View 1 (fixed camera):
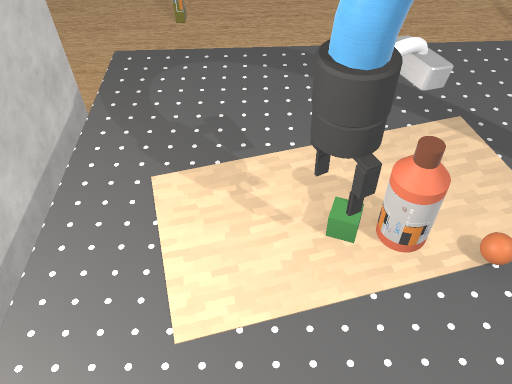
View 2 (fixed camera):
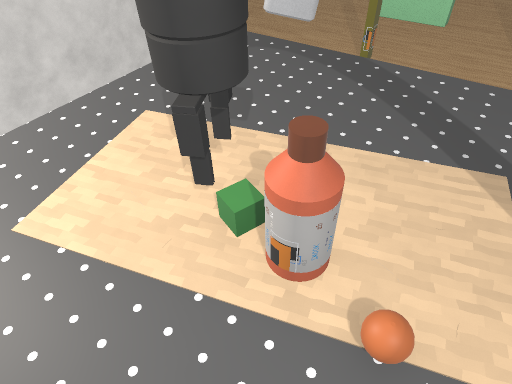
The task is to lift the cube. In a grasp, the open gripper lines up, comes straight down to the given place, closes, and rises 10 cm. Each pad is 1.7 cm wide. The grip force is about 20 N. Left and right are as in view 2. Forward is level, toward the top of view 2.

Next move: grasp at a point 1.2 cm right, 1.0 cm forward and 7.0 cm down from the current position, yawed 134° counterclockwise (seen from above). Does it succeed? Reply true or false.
true
